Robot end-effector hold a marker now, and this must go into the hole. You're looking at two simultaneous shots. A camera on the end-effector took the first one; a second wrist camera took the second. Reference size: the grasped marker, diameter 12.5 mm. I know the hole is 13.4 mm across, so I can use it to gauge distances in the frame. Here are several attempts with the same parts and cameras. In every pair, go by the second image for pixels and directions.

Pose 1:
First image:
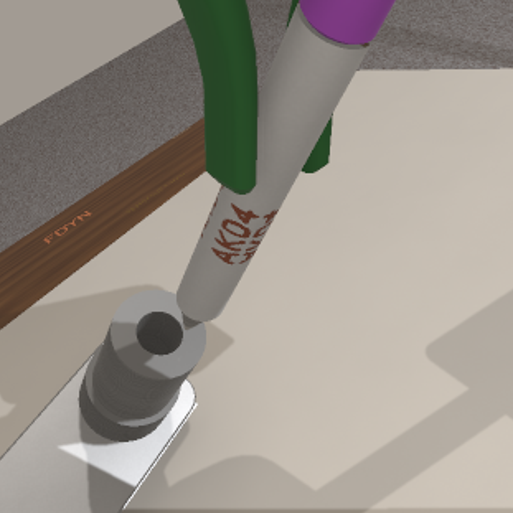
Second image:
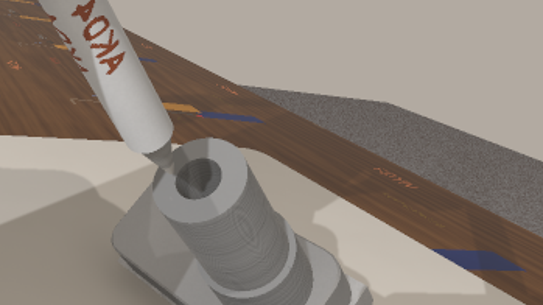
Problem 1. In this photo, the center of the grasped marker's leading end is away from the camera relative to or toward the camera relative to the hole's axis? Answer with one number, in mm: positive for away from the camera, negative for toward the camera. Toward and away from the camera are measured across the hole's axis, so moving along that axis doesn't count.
-2.7
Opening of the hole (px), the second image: (198, 178)
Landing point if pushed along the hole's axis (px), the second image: (186, 195)
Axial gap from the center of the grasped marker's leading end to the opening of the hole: 10.7 mm

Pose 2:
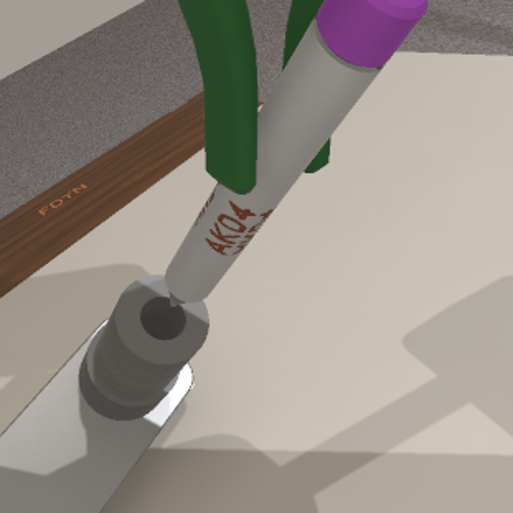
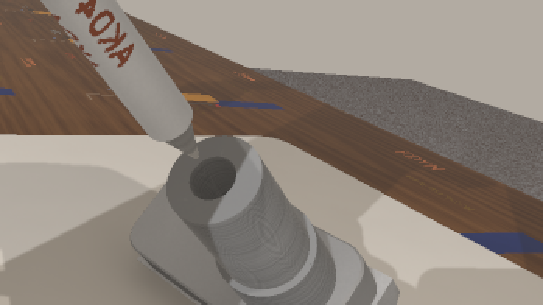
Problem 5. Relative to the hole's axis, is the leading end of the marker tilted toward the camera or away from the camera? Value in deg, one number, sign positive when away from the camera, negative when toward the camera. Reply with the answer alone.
0
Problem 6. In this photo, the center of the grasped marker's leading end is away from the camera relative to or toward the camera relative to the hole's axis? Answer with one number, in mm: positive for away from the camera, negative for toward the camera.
0.0
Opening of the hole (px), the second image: (212, 177)
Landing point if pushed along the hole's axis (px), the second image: (212, 177)
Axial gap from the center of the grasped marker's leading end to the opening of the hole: 10.2 mm
